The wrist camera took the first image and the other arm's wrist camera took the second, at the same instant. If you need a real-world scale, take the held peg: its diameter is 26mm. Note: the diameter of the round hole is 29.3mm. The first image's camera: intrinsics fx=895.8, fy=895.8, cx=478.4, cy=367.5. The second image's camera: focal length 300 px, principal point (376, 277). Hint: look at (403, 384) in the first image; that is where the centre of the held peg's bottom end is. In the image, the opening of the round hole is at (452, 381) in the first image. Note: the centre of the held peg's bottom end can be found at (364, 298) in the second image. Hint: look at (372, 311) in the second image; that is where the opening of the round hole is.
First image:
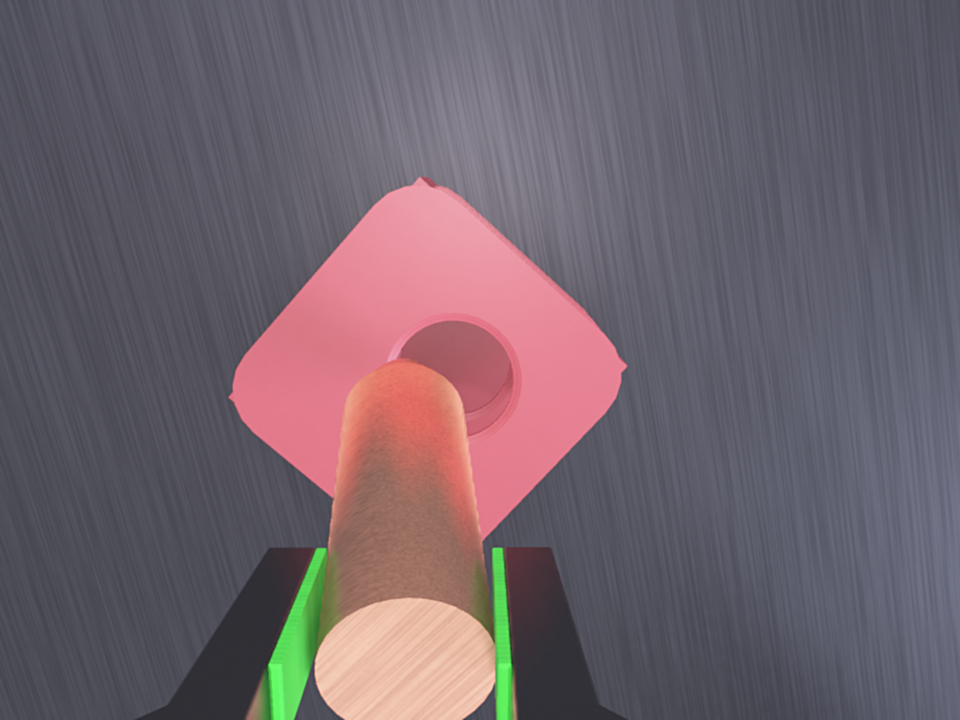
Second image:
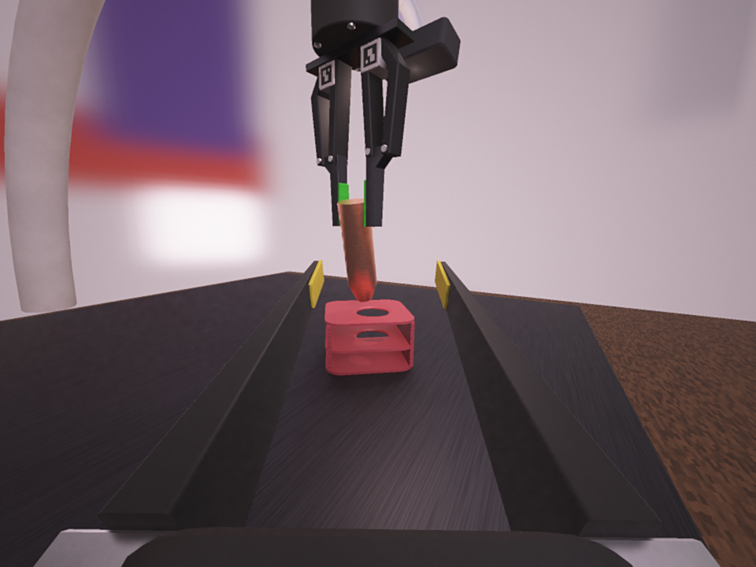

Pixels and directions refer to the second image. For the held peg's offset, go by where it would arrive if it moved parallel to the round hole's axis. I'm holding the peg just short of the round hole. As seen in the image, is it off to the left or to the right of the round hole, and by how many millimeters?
To the left, 7.6 mm
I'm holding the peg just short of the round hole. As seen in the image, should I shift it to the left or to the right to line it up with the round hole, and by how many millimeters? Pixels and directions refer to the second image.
To the right, 7.6 mm
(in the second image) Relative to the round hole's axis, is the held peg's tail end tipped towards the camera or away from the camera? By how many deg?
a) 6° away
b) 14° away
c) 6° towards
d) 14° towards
d
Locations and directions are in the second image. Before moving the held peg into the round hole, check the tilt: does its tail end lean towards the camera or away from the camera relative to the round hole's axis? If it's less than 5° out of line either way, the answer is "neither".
Towards
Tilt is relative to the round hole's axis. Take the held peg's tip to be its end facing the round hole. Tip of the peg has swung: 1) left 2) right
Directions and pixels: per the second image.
2
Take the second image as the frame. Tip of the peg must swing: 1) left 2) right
1
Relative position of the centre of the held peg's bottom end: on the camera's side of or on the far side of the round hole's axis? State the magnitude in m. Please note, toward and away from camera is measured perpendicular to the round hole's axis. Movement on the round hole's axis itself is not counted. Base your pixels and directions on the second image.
Far side, 0.0083 m
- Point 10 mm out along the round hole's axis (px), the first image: (451, 390)
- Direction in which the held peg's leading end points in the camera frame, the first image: [-0.08, -0.44, 0.89]
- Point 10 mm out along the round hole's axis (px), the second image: (372, 300)
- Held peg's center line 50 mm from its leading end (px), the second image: (358, 246)
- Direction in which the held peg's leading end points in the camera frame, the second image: [0.08, 0.91, 0.40]
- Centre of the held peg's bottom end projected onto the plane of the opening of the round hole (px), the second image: (364, 308)
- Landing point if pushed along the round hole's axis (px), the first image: (406, 375)
